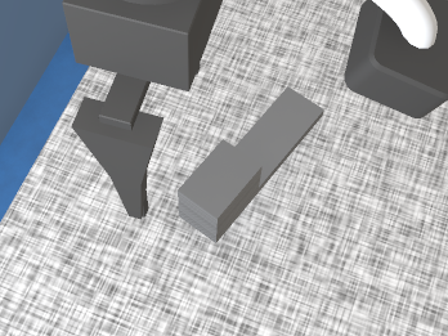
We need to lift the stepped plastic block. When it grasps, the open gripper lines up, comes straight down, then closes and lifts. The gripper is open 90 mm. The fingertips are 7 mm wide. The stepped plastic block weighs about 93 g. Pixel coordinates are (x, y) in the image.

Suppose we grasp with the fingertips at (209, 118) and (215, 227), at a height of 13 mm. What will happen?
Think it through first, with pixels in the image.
Way in: a finger hits the stepped plastic block at (217, 218).
Answer: A finger hits the stepped plastic block on the way in.
